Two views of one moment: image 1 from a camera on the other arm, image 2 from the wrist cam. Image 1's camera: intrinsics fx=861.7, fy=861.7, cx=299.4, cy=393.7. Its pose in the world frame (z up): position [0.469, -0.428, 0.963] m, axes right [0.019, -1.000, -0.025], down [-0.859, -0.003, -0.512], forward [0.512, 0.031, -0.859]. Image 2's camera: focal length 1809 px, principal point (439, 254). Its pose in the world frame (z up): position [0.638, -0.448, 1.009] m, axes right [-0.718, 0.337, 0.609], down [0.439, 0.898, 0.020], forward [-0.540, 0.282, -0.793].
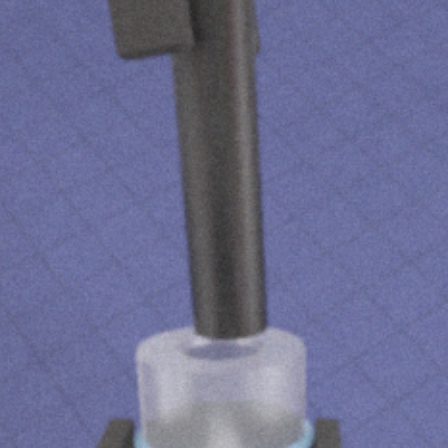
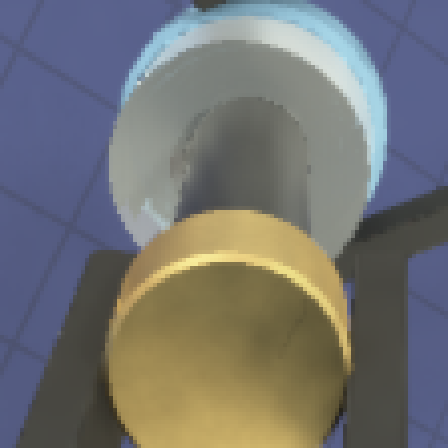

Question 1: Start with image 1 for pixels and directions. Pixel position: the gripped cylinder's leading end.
(231, 328)

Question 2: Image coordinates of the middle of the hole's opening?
(221, 346)

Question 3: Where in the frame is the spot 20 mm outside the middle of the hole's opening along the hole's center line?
(216, 223)

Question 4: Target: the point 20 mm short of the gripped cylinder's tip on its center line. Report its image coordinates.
(222, 201)

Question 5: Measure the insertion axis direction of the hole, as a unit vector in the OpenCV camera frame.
[0.01, 0.94, 0.34]

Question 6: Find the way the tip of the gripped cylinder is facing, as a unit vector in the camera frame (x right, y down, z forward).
[0.03, 0.92, 0.39]

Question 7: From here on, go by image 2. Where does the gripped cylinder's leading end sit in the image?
(249, 154)

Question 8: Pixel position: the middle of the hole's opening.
(239, 170)

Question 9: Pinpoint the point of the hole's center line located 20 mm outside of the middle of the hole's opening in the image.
(220, 223)

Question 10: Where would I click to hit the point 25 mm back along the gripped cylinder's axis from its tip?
(242, 222)

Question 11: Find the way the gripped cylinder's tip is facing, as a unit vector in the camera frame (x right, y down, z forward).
[-0.08, -0.29, 0.95]

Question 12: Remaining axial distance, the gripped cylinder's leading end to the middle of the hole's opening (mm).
3.8 mm

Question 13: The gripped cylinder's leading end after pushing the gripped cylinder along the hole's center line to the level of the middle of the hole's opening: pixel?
(252, 145)

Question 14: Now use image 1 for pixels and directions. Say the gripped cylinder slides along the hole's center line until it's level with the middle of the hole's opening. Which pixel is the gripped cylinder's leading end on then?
(231, 350)

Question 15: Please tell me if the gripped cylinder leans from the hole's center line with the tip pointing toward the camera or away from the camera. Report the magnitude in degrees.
3° away

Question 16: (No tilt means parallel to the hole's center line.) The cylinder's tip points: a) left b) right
b

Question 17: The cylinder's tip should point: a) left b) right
a

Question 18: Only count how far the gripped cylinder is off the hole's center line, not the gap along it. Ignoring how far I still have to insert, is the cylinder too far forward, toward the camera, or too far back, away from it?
It's too far forward.

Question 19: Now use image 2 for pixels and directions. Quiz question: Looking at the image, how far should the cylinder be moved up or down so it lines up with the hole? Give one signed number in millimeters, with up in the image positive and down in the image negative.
-2.6 mm
